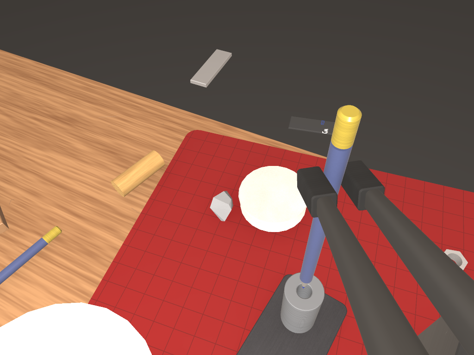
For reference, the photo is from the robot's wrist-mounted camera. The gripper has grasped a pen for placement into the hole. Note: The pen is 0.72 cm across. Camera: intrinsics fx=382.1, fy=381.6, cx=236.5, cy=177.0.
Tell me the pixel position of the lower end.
(303, 287)
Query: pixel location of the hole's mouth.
(304, 290)
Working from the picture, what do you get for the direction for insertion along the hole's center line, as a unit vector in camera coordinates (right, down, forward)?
[0.04, 0.61, 0.79]
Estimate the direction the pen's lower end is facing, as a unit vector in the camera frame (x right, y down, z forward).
[0.04, 0.60, 0.80]
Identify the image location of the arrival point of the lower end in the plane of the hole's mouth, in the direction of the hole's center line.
(303, 287)
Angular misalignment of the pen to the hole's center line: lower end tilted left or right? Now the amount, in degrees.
0°
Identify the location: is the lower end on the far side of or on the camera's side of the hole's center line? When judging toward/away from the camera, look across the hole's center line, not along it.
Far side
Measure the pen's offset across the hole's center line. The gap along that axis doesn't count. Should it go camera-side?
Yes.
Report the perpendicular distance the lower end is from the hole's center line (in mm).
1.8 mm
